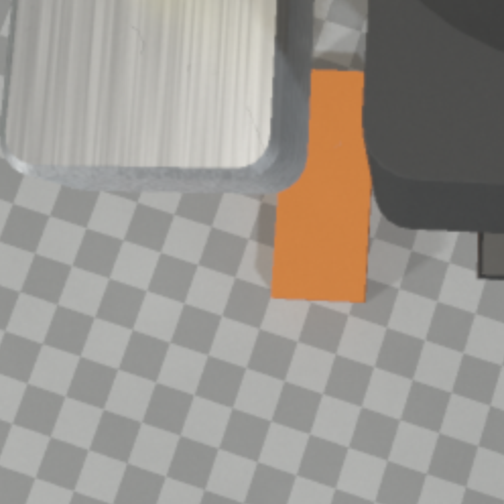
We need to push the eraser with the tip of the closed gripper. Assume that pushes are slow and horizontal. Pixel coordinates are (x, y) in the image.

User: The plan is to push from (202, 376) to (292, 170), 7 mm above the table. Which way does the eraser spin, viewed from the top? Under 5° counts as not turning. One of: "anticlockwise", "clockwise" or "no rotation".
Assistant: no rotation
